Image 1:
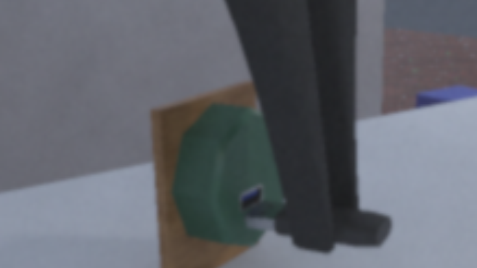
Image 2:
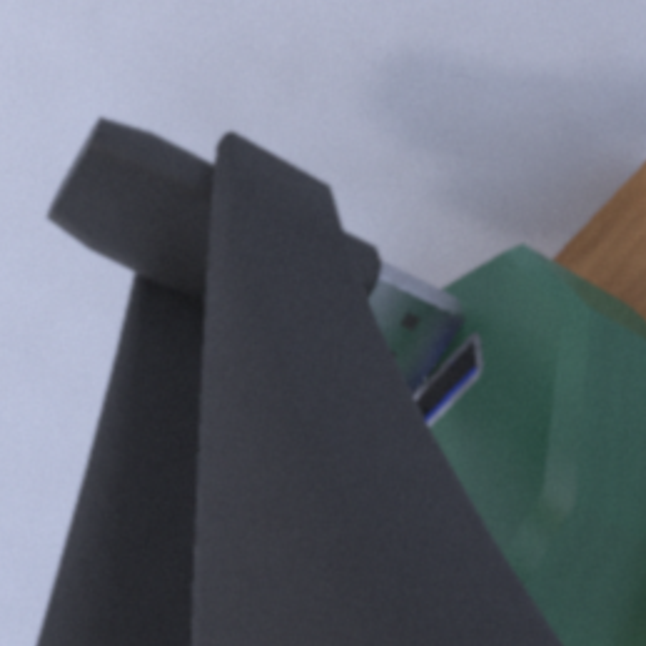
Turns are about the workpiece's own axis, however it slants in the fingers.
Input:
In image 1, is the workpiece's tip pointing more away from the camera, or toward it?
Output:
away
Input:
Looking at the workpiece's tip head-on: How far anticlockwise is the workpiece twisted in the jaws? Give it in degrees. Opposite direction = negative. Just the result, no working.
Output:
0
